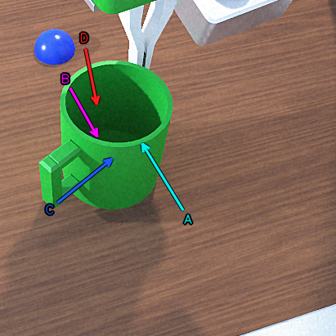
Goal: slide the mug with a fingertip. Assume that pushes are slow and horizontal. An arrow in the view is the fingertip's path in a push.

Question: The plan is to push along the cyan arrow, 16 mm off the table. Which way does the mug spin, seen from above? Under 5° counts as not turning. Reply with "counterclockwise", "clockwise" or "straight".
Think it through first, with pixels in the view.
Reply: The push goes from (182, 209) to (142, 144).
In the view, it goes mostly up.
The center of mass is at (106, 146). Projected to the push's height, it's at (105, 160).
The push's line passes right of the center of mass.
Pushing up, right of the center of mass, turns it counterclockwise.
Answer: counterclockwise
